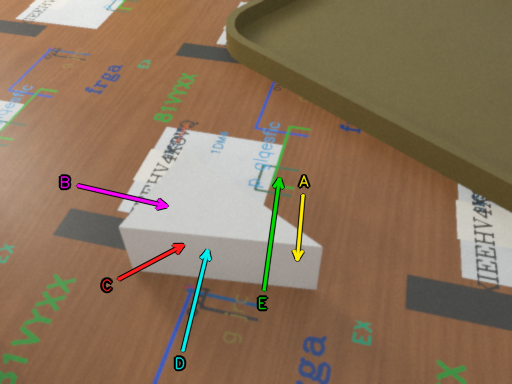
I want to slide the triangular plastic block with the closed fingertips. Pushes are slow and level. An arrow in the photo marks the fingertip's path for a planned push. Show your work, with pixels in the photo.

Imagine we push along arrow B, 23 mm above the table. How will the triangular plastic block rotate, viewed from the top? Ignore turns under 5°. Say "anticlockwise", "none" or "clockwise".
Center of mass: [209, 227]
Path: [78, 185] to [166, 206]
The line of the push goes through the center of mass.
That leaves almost no lever to turn it.
Answer: none
